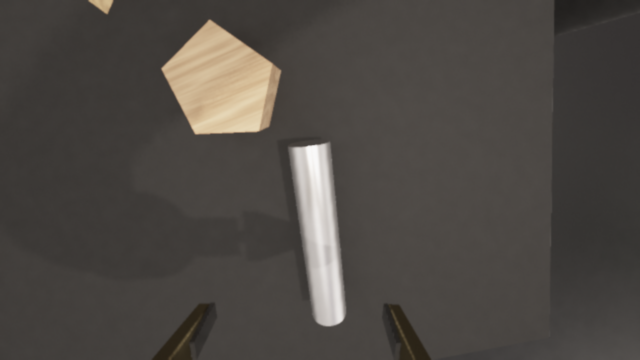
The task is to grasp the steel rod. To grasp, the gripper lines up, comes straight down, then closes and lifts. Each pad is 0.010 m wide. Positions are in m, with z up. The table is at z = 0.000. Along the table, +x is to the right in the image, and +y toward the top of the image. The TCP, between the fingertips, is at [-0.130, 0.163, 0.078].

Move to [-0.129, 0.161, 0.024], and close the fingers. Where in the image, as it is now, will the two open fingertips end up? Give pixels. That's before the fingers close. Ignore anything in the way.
[246, 253] and [365, 253]

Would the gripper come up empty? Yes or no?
Yes

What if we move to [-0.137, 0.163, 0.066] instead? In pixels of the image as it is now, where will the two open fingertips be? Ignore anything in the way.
[212, 293] and [364, 294]

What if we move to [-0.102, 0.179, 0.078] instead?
[268, 284] and [440, 285]

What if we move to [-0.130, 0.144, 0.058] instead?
[233, 308] and [372, 309]

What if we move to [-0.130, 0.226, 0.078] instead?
[198, 197] and [393, 198]

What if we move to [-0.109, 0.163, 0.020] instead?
[274, 247] and [391, 248]

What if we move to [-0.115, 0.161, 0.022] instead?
[266, 252] and [383, 252]

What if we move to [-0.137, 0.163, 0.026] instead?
[235, 252] and [355, 253]

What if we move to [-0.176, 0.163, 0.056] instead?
[154, 280] and [297, 281]
